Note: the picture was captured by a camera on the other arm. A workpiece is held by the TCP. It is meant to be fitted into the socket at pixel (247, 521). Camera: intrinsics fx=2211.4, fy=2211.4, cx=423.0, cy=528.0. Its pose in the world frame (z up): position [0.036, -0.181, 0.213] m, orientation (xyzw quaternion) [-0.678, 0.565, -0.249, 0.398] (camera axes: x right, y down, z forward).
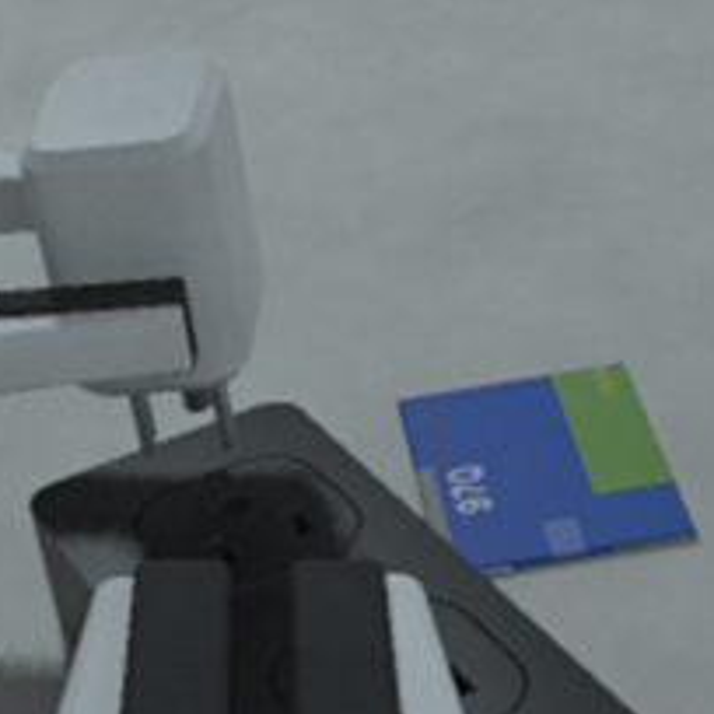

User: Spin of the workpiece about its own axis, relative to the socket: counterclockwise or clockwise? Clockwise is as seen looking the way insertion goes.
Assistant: Clockwise
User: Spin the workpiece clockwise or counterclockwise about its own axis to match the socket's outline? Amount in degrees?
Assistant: Counterclockwise, 32 deg
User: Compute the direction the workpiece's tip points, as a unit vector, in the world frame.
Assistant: [0.00, -0.01, -1.00]
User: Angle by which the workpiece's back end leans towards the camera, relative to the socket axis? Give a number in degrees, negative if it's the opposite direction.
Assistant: 0
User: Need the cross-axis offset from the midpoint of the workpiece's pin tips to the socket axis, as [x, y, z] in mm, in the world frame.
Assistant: [-13.4, -11.9, 0.0]
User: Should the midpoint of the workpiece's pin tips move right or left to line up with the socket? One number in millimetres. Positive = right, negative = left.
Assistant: 5.4
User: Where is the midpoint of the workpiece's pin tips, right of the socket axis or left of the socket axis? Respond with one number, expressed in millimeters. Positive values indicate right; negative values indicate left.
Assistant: -5.4
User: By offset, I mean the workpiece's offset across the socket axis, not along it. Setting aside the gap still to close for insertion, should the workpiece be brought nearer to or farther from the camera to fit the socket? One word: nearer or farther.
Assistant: nearer
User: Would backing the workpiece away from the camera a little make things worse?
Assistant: Yes
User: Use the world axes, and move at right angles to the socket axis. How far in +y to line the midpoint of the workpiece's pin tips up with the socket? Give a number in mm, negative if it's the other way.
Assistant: -11.9
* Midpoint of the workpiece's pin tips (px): [193, 426]
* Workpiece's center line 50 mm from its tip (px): [131, 138]
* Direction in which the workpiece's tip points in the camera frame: [0.13, 0.82, 0.56]
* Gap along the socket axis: 8.7 mm
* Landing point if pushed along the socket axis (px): [202, 471]
